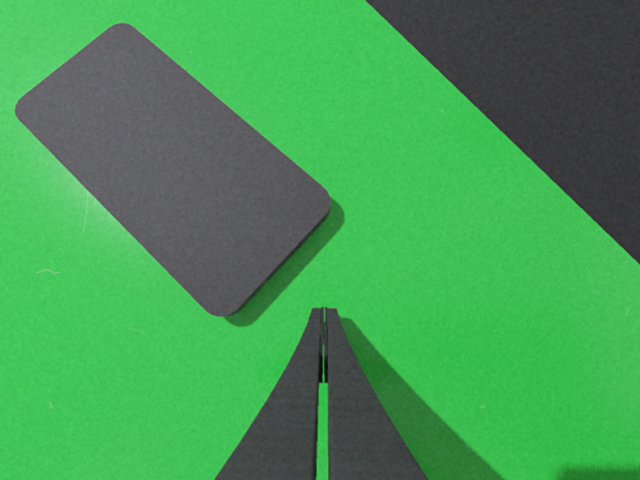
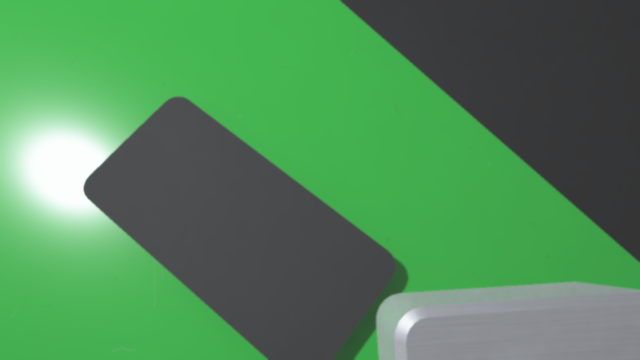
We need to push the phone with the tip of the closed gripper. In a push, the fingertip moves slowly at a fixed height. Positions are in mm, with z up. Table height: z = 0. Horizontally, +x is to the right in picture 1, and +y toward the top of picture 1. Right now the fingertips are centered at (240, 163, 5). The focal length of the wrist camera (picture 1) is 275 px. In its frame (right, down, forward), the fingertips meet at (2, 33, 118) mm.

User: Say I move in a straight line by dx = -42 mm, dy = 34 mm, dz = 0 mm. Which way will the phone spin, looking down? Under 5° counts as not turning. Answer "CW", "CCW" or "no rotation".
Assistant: no rotation

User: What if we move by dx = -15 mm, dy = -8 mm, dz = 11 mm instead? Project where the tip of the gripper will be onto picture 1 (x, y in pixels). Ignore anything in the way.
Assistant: (284, 342)

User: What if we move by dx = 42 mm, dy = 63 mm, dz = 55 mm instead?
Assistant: (475, 97)

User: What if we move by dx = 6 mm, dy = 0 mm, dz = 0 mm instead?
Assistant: (338, 318)
